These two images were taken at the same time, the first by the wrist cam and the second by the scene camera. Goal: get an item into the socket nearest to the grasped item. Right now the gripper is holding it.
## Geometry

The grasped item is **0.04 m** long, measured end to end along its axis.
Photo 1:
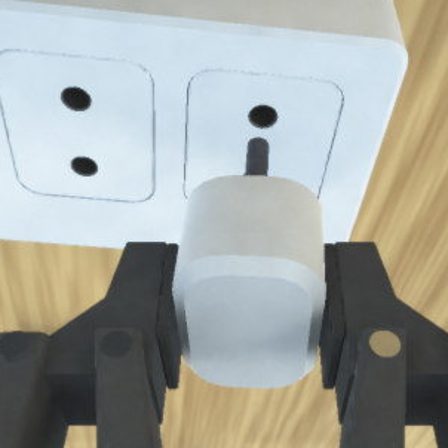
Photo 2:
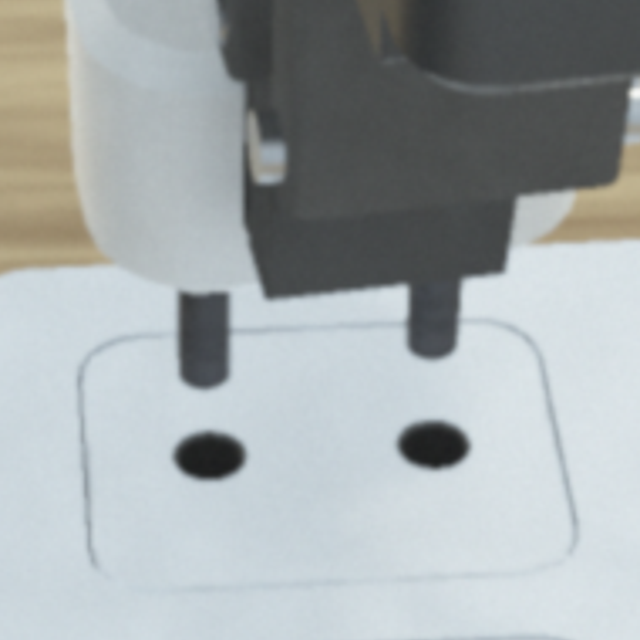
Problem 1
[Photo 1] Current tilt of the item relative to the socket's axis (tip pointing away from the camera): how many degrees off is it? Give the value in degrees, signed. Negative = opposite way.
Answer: 1
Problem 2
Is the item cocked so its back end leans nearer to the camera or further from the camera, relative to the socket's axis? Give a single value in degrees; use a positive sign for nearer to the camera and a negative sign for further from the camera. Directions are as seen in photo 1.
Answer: 1
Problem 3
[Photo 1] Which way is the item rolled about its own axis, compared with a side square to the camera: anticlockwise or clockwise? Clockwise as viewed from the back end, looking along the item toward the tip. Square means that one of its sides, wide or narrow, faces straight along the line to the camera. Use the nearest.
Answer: anticlockwise
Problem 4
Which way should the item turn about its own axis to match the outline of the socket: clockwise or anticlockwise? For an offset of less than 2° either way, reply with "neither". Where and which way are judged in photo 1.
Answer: clockwise
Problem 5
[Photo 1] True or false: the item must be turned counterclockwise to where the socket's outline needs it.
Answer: False
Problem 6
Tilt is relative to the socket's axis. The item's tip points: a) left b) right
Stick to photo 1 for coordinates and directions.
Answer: b
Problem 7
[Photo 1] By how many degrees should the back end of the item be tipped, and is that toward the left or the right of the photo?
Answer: 2°, toward the right.
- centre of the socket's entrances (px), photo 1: [257, 150]
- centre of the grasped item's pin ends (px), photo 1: [257, 178]
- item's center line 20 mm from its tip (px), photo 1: [253, 249]
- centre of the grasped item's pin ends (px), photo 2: [318, 361]
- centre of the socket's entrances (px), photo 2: [321, 450]
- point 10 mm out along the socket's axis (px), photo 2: [325, 358]
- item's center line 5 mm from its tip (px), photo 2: [319, 315]
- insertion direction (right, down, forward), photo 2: [0.02, 0.65, 0.76]
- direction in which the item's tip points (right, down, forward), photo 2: [0.03, 0.63, 0.78]
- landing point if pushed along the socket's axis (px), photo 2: [315, 450]
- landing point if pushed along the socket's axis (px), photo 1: [258, 148]
